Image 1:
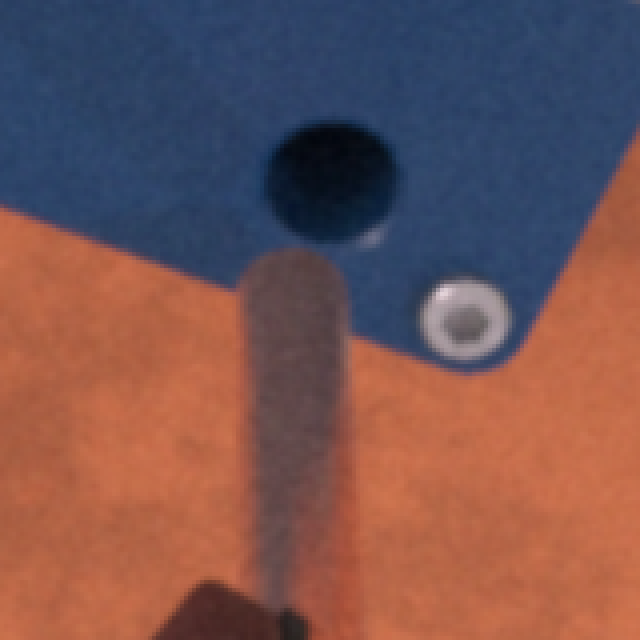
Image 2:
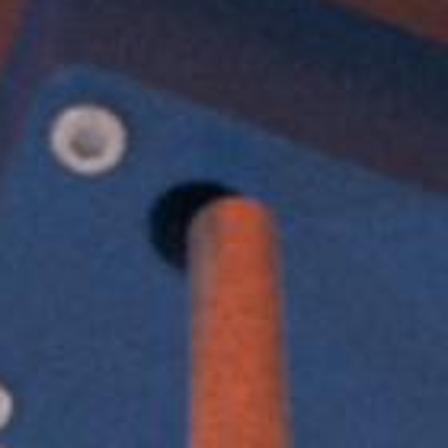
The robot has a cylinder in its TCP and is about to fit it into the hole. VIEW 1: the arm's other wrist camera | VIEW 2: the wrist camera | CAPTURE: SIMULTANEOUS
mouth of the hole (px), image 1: [331, 188]
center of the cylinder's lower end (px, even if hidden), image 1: [292, 290]
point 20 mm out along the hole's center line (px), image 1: [339, 334]
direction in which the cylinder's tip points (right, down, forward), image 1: [0.00, -0.63, 0.78]
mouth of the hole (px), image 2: [200, 231]
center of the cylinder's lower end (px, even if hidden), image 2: [233, 232]
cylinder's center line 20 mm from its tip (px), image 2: [237, 357]
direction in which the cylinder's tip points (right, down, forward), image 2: [0.00, -0.63, 0.78]
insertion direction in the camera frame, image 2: [0.00, -0.63, 0.78]
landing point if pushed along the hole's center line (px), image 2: [232, 191]
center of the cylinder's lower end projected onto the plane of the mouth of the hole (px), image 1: [290, 239]
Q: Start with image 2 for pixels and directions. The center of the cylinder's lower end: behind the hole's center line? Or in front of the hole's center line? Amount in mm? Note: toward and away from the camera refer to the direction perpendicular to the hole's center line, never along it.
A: 4 mm in front
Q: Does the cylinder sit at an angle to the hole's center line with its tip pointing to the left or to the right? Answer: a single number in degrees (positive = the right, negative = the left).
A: 0
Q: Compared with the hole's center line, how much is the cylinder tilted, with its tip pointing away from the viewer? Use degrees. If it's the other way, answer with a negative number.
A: 0
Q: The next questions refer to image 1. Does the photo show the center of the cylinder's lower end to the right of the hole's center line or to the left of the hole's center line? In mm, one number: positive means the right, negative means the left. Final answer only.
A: -3
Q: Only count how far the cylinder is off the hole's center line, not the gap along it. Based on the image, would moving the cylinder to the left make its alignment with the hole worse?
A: Yes
